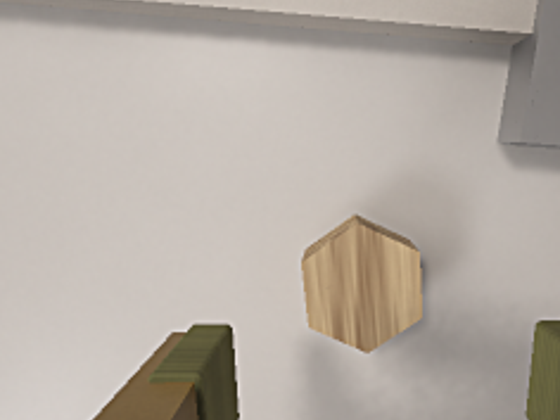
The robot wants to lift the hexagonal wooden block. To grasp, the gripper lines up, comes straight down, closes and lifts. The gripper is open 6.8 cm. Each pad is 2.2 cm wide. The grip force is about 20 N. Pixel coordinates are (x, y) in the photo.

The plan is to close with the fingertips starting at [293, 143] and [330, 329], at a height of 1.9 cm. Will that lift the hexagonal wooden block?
No.
